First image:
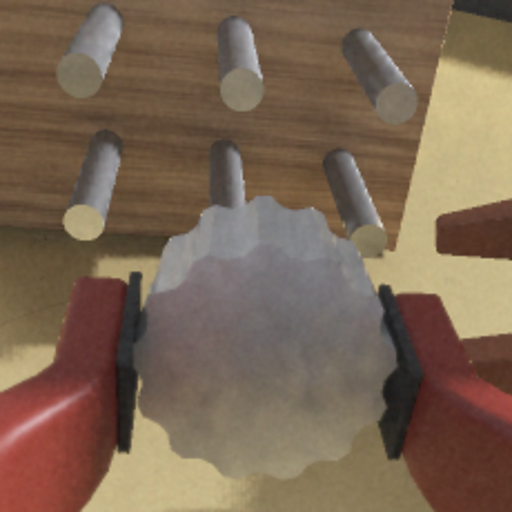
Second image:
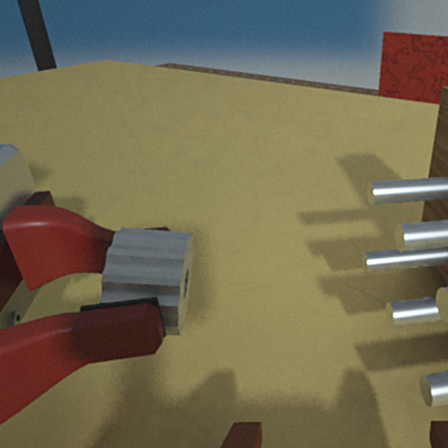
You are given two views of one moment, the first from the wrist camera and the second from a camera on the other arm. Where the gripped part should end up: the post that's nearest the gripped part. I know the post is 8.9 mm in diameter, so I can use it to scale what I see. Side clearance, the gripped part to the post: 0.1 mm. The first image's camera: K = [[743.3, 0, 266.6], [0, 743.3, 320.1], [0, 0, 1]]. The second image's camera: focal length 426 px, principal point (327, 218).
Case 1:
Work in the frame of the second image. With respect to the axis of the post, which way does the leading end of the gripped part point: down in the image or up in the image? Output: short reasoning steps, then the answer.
Leading end at (186, 283)
10 mm back along its center line: (151, 281)
If it were straight, that would be at (151, 286)
The difference has a component of 5.7 px up in the image
At about 3.39 px/mm, that's 5.7 / 3.39 = 1.7 mm
Its back end leans asin(1.7 / 10) = 10° that way, so its leading end points down in the image
Answer: Down
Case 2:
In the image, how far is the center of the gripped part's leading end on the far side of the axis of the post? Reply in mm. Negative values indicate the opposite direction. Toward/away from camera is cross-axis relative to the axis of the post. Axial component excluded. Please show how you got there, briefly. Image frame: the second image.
The second image: leading end at (186, 283), post at (399, 237)
The first image: leading end at (260, 304), post at (242, 90)
Let g be the gap along the axis, d the offset away from the second image's camera, and s the offset downward in the second image
s ≈ 7.7 mm
In the second image it looks 64.7 mm out along the axis: 0.94 g + 0.34 d - 0.01 s = 64.7
In the first image it looks -1.5 mm across the axis (right is positive): -0.93 d + 0.38 s = -1.5
Solving: g = 67.2 mm, d = 4.8 mm
Answer: 4.8
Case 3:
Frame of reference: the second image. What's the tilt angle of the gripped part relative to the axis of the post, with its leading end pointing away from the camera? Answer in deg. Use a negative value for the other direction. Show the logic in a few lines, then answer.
If it were straight, the gripped part would be seen about 98° from end-on
It's seen about 95° from end-on
Its back end leans 98 - 95 = 3° toward the camera, so its leading end points away from the camera
Answer: 3
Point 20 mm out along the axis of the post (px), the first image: (246, 123)
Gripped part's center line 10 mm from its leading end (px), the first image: (261, 335)
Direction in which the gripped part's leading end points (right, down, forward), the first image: [-0.02, -0.41, 0.91]
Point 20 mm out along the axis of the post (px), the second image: (339, 243)
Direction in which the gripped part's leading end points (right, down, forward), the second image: [0.97, 0.10, 0.21]
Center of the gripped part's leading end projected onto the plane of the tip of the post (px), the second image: (397, 261)
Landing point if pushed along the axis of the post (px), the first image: (240, 132)
